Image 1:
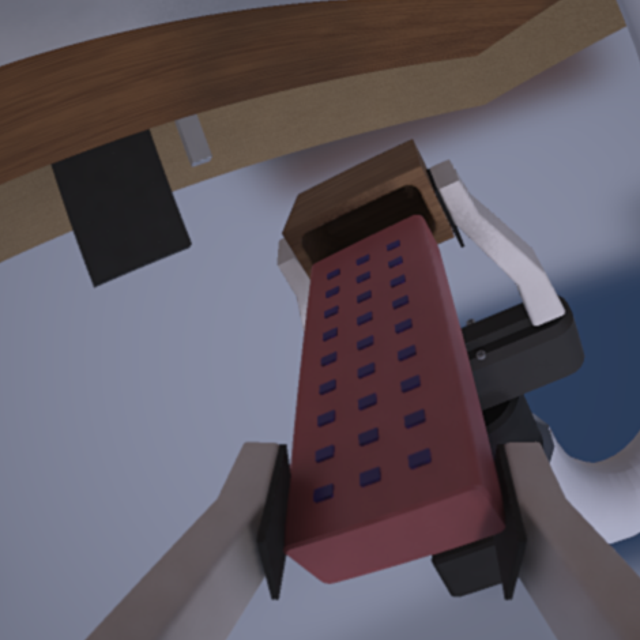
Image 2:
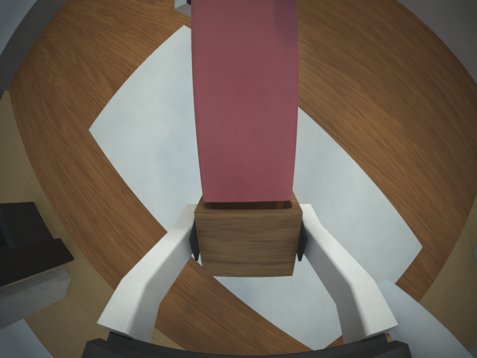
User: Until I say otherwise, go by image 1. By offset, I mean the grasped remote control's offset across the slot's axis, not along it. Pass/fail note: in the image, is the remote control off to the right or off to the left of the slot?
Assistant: Off to the right

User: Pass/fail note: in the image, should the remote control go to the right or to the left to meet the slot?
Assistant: To the left

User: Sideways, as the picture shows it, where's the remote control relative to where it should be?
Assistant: Too far right

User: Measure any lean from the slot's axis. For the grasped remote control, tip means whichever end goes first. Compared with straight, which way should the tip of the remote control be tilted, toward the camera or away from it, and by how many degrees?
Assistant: Away from the camera, 5°

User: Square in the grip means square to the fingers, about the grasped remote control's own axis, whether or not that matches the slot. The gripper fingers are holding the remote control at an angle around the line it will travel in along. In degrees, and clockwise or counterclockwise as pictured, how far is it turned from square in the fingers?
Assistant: 27 degrees, counterclockwise

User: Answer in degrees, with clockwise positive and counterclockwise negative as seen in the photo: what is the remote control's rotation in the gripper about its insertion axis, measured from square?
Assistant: -27°

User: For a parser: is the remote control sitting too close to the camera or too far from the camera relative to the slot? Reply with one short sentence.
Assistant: It is too far from the camera.

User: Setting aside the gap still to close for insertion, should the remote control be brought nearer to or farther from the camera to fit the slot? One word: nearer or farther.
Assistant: nearer

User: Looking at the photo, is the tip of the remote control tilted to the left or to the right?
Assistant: To the left.

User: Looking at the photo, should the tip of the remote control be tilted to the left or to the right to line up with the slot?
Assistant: To the right.
